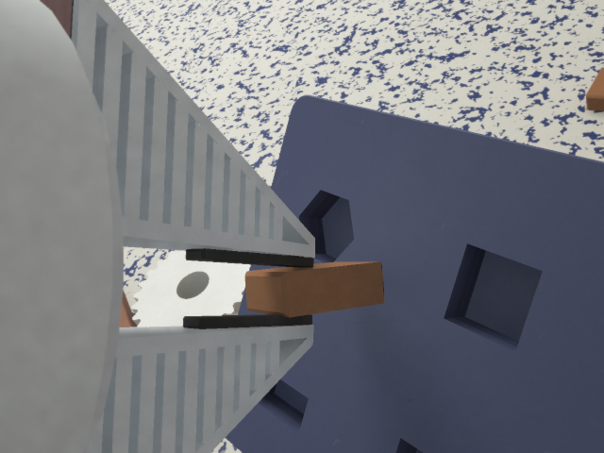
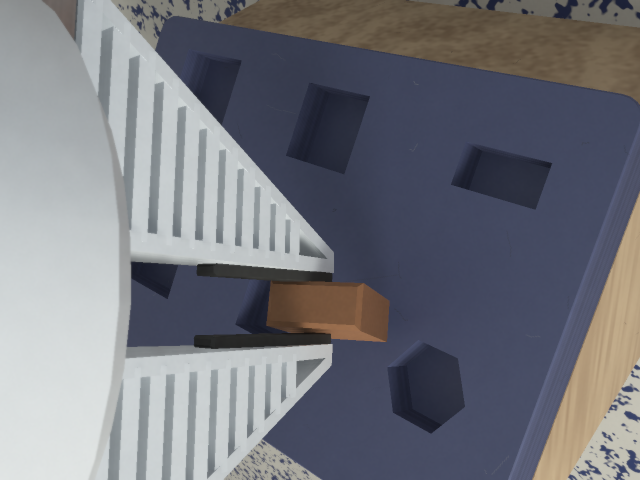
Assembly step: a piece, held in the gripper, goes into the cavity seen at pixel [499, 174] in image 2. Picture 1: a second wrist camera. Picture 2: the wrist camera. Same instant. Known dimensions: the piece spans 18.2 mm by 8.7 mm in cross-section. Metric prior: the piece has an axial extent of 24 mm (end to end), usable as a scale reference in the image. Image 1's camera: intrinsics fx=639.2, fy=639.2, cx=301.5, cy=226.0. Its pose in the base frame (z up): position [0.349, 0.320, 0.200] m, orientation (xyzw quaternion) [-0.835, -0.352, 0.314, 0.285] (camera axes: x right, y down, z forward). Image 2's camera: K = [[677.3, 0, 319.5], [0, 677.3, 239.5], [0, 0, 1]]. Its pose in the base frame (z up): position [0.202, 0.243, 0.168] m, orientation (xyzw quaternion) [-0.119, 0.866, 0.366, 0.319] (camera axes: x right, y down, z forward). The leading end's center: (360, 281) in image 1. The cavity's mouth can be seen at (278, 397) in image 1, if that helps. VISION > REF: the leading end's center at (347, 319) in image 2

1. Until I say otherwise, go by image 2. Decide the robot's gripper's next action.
Tilt the piece's tail end 10° toward the bottom of the picture and 16° to the far side, pivoting on its leading end. Turn it 20° clockwise, as seen from its tail end. Shift the piece 36.6 mm toward the top of the picture and 23.7 mm to the near side. Then slide it straight in.
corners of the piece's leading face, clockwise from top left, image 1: (339, 265), (382, 265), (384, 298), (341, 295)
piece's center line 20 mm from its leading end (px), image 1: (281, 291)
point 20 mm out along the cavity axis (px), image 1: (217, 409)
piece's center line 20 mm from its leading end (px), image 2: (319, 307)
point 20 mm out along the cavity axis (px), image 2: (457, 152)
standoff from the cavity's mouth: 6.0 mm
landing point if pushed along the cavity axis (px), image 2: (362, 320)
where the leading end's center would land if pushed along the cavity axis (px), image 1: (377, 281)
